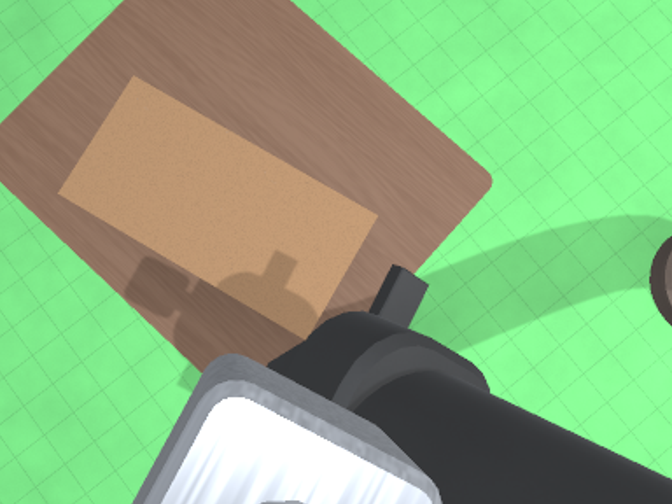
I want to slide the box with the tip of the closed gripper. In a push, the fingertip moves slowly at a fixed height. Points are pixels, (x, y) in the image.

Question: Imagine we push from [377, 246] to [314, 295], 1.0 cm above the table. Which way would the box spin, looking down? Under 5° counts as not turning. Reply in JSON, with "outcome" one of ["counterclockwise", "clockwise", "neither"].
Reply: {"outcome": "clockwise"}
